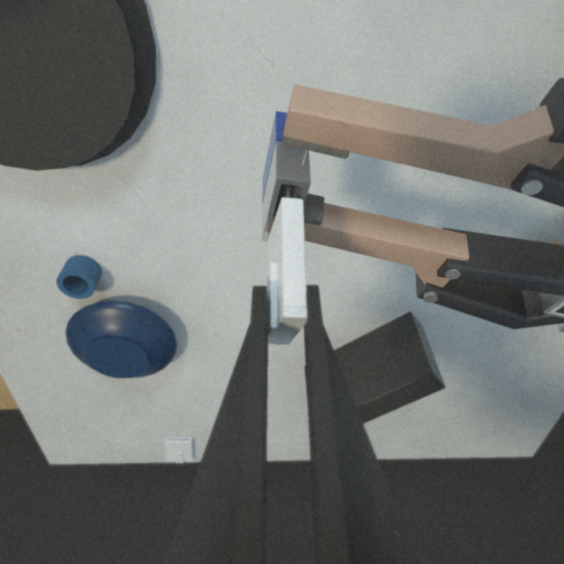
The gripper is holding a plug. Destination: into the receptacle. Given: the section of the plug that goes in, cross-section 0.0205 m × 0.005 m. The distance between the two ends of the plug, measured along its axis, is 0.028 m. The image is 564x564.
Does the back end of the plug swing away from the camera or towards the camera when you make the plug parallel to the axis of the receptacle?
towards
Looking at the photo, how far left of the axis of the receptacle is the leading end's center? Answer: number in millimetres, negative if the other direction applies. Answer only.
0
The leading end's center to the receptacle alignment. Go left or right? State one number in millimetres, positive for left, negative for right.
0
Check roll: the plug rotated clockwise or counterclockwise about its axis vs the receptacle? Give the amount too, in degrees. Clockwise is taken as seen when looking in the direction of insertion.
0 degrees
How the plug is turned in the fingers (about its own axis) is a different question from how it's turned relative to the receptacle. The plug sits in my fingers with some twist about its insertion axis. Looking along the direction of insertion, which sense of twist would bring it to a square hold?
Counterclockwise
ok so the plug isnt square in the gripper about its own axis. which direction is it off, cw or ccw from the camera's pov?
cw
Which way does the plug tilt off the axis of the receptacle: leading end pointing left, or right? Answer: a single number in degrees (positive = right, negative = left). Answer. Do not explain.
0
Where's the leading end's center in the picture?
[284, 220]
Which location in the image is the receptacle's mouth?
[284, 214]
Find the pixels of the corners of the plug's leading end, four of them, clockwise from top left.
[281, 196], [303, 198], [286, 239], [268, 238]
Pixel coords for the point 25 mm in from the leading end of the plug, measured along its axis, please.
[286, 317]
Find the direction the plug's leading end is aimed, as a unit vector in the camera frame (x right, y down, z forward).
[-0.02, -0.93, 0.38]
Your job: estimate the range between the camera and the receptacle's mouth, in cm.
11.5 cm
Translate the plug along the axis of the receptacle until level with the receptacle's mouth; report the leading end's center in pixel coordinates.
[284, 214]
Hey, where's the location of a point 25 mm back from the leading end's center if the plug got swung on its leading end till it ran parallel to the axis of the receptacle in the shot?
[285, 309]
